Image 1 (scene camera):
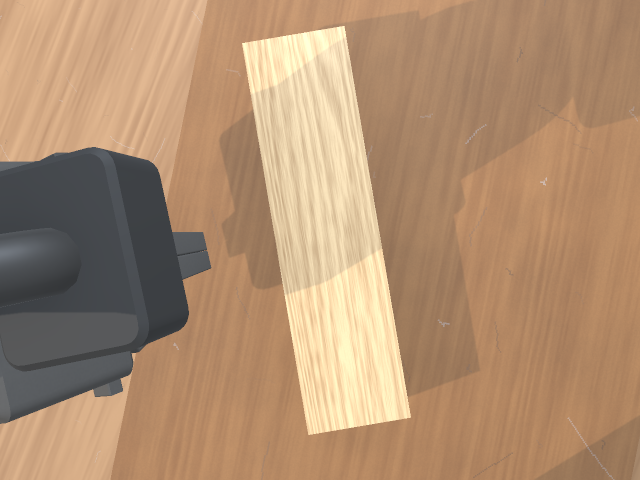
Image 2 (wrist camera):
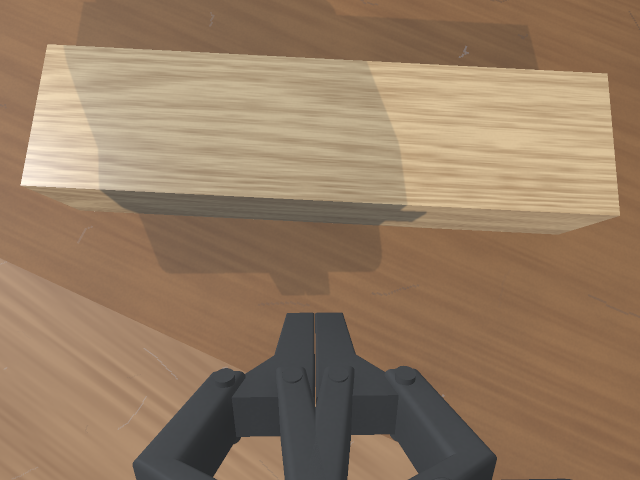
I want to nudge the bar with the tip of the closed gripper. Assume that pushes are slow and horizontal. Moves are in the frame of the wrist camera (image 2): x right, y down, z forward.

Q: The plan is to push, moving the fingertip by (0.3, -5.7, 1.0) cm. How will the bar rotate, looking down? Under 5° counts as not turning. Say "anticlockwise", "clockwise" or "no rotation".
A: no rotation

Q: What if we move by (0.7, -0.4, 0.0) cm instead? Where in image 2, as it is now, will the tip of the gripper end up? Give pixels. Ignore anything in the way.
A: (337, 315)
